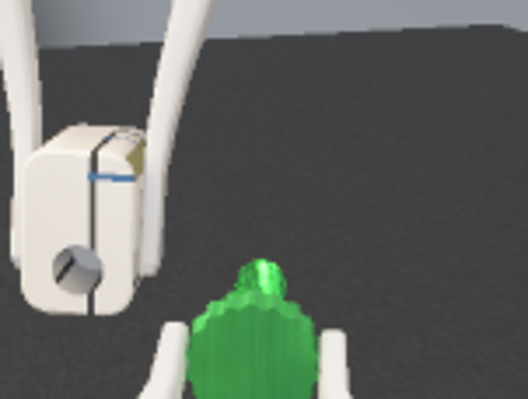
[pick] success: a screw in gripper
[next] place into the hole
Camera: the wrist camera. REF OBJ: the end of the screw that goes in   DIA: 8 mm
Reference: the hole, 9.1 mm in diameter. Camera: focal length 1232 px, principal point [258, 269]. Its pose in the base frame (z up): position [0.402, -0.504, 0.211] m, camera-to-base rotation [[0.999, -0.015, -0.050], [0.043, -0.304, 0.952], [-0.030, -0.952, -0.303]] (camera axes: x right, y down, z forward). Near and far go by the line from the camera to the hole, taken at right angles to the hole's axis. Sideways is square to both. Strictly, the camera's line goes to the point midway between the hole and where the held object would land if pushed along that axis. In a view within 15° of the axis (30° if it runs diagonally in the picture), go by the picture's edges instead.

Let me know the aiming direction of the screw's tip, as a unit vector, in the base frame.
[0.00, 1.00, 0.09]
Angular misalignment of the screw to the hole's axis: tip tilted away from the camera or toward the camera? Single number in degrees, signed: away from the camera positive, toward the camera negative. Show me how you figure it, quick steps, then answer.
If it were straight, the screw would be seen about 15° from end-on
It's seen about 23° from end-on
Its tail end leans 23 - 15 = 8° away from the camera, so its tip points toward the camera
So: -8
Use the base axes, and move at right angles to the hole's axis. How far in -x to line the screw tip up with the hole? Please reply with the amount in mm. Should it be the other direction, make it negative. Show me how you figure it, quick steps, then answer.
Move right ≈ -28.8 mm, along [0.90, -0.02, -0.44]
Move away from the camera ≈ 14.6 mm, along [-0.44, -0.05, -0.90]
x: -28.8 × 0.9 + 14.6 × -0.44 = -32.3 mm
So: 32.3
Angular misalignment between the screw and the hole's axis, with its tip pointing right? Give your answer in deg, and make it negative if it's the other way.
-3
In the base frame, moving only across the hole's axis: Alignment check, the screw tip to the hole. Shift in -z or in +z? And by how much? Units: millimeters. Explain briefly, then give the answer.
Move right ≈ -28.8 mm, along [0.90, -0.02, -0.44]
Move away from the camera ≈ 14.6 mm, along [-0.44, -0.05, -0.90]
z: -28.8 × -0.44 + 14.6 × -0.9 = -0.5 mm
So: -z, 0.5 mm
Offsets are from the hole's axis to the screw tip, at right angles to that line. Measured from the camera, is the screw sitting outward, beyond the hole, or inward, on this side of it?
Inward
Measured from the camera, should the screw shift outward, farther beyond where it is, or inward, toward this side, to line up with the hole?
Outward
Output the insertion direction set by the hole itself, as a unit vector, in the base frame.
[0.00, 1.00, -0.05]
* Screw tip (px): [260, 281]
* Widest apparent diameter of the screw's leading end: 47 px
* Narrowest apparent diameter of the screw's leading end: 43 px
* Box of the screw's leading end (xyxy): [237, 260, 284, 302]
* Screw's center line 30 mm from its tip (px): [252, 365]
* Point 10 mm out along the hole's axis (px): [66, 285]
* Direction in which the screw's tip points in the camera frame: [0.04, -0.39, 0.92]
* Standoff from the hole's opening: 10.7 mm
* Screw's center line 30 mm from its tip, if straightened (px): [251, 337]
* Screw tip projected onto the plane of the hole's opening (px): [263, 265]
